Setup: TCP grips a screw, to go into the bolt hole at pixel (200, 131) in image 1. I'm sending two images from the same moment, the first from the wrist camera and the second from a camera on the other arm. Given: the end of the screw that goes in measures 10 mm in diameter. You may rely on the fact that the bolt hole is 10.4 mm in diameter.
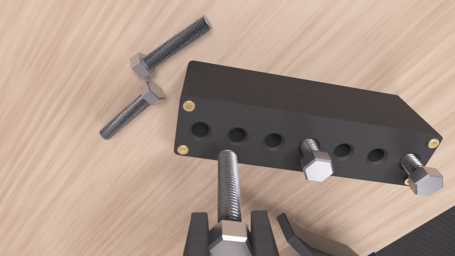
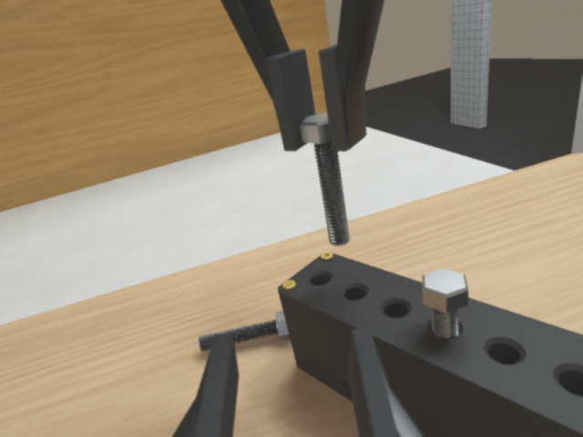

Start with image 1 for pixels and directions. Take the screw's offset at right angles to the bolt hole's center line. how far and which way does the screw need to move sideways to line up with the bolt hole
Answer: 15.3 mm left
